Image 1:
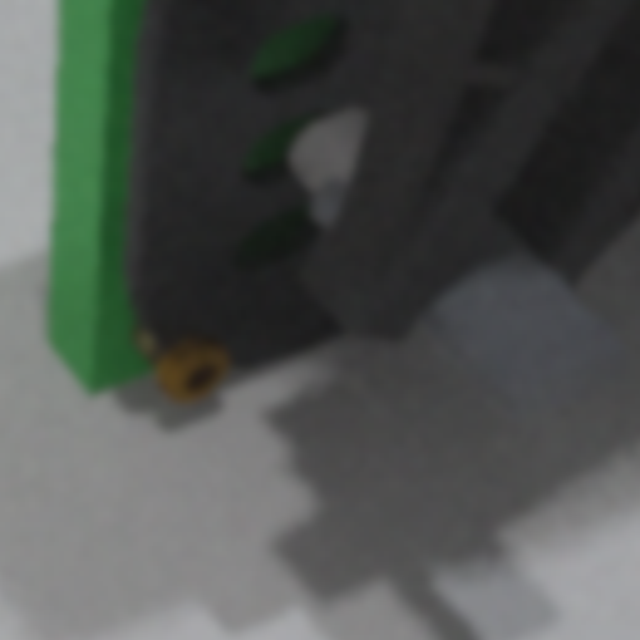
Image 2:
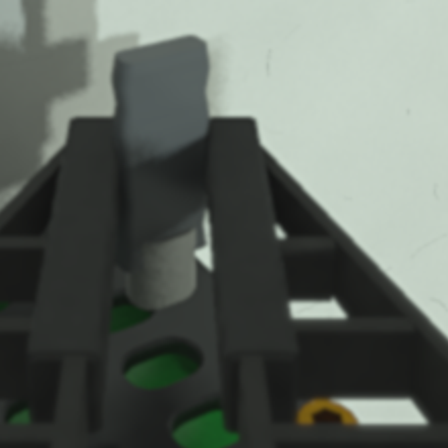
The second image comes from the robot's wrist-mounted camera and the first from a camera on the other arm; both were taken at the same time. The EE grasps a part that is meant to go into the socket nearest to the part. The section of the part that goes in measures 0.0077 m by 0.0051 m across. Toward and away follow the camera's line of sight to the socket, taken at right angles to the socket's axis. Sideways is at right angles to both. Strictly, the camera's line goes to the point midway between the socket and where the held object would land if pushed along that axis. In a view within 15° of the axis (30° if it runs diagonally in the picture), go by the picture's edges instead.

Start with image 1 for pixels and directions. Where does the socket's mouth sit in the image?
(302, 54)
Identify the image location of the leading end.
(331, 139)
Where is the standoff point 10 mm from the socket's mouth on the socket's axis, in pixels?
(378, 131)
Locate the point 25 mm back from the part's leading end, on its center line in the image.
(536, 350)
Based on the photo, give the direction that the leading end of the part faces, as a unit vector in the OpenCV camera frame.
[-0.47, -0.59, 0.65]
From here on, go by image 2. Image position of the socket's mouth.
(162, 361)
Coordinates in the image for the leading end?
(161, 291)
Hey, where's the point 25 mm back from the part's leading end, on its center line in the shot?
(161, 83)
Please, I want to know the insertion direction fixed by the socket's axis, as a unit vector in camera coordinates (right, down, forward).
[0.00, 0.94, 0.34]
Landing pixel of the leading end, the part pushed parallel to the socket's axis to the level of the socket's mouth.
(161, 341)
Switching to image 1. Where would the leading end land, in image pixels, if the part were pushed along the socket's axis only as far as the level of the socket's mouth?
(282, 88)
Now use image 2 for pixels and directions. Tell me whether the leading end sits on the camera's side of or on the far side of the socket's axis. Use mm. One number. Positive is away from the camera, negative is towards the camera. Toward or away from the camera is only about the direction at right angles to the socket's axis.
3.3
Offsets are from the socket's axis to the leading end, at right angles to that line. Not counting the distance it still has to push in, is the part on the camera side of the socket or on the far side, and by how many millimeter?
On the far side, 3.3 mm.
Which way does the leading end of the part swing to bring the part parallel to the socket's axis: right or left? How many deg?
0°
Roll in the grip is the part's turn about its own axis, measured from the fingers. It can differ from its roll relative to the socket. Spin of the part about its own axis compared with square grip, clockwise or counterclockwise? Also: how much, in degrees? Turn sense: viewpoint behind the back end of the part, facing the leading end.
counterclockwise, 31°
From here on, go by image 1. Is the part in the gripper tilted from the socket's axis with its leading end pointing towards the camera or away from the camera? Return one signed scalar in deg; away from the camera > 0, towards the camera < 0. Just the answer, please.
0
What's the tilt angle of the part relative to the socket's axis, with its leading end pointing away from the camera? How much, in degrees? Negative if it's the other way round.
0
